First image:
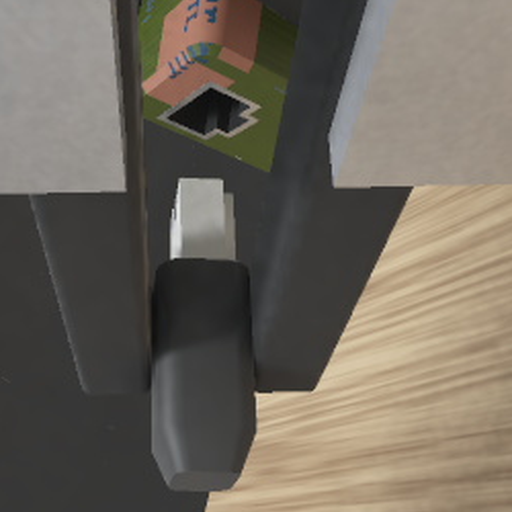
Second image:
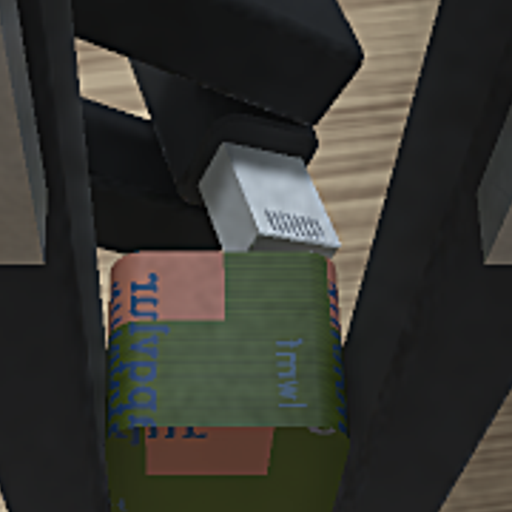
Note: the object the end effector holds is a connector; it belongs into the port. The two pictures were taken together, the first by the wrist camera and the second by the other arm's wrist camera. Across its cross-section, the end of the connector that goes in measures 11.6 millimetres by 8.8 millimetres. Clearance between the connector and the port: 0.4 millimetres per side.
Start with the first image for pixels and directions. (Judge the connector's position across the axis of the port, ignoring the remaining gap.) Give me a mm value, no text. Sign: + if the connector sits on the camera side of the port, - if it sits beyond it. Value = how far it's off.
-7.6
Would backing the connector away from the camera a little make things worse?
Yes
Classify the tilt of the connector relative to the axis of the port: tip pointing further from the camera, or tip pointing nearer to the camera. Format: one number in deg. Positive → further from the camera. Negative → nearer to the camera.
12.8
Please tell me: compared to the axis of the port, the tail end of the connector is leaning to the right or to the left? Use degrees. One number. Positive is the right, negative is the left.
8.7
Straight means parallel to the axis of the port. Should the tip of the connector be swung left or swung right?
It should be swung right.
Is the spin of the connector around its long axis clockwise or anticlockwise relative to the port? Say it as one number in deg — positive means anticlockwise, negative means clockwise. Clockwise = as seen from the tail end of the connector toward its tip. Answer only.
26.2
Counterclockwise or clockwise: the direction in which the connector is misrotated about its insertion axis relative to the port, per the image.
counterclockwise
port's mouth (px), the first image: (207, 112)
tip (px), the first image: (195, 200)
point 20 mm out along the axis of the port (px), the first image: (188, 239)
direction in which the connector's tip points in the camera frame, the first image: [0.00, -0.95, 0.32]
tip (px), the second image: (287, 260)
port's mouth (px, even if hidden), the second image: (236, 311)
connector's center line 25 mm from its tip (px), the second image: (226, 114)
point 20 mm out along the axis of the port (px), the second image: (232, 175)
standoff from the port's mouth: 10.7 mm
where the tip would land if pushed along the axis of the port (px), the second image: (291, 334)
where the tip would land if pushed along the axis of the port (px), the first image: (205, 136)
